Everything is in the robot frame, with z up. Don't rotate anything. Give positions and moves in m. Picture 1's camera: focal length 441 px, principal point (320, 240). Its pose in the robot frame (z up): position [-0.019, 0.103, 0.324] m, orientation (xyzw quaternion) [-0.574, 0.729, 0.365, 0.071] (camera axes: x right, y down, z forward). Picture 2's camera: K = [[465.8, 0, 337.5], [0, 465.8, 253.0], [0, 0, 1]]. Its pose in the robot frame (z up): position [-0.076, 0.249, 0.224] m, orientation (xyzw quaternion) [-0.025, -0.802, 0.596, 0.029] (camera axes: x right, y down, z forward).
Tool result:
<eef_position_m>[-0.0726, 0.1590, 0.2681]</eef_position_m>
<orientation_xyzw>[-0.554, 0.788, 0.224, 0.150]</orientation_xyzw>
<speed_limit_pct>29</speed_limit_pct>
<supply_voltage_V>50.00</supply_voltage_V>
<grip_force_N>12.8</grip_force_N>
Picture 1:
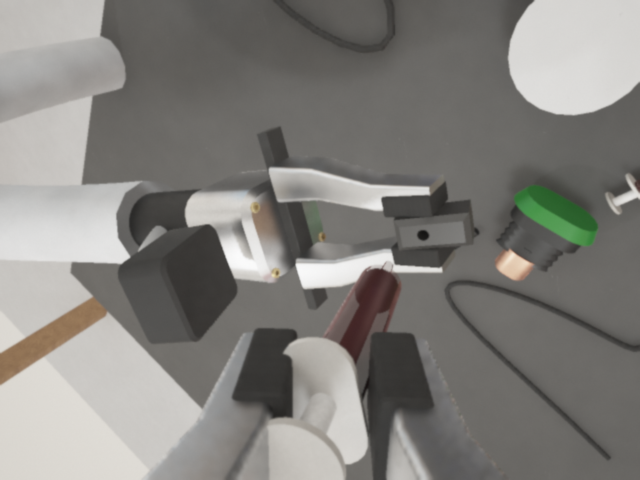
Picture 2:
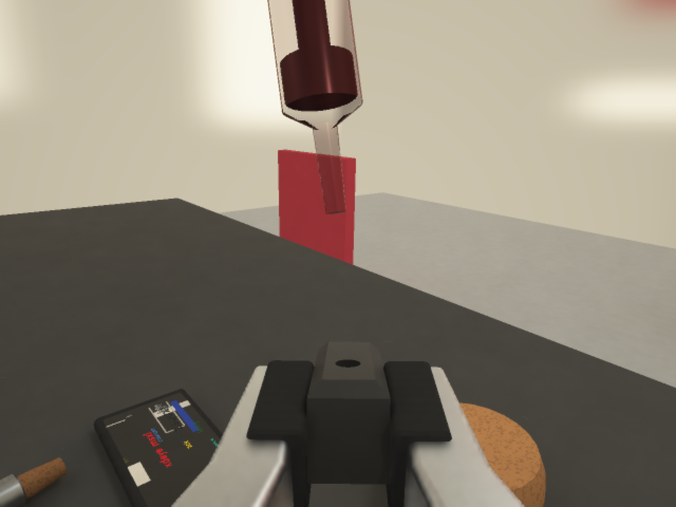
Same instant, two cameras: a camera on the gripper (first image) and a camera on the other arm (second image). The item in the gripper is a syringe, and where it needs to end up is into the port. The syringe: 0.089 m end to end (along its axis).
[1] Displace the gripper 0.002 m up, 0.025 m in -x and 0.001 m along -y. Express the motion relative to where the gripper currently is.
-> [-0.0250, -0.0010, 0.0020]
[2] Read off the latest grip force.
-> 12.8 N
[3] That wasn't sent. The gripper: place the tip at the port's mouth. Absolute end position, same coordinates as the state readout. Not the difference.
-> [-0.0753, 0.1580, 0.2404]
